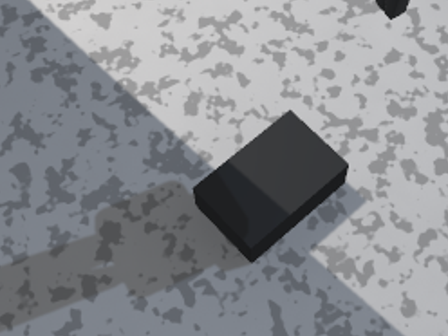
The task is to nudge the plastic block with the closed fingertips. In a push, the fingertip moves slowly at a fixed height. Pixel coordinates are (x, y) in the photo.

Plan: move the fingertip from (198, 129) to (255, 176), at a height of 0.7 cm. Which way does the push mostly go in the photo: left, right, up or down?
right

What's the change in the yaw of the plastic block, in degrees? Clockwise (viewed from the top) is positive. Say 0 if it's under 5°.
0
